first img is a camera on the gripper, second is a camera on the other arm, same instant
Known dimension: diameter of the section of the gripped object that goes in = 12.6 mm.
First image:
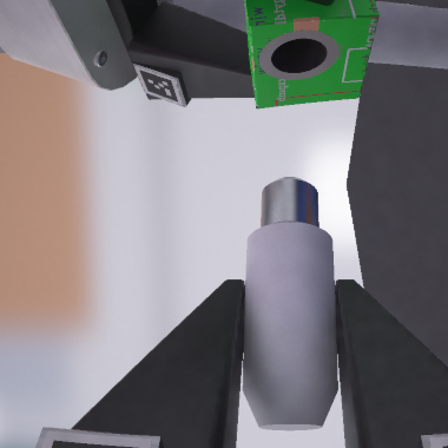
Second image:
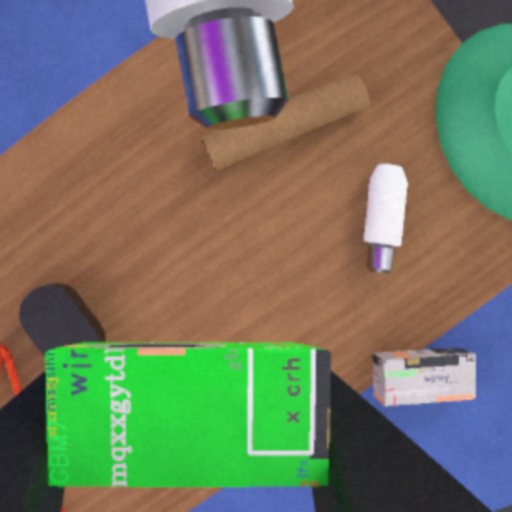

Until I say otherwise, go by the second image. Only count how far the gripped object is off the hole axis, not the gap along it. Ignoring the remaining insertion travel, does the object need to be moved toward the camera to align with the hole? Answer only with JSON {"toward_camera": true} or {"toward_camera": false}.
{"toward_camera": false}
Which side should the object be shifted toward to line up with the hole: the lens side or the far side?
the far side
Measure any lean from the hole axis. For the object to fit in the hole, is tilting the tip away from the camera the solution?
No
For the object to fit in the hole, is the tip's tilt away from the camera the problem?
Yes
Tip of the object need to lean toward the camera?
Yes
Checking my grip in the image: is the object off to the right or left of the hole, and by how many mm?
Right, 11 mm
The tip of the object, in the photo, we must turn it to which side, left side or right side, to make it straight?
left
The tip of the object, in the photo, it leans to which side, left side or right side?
right
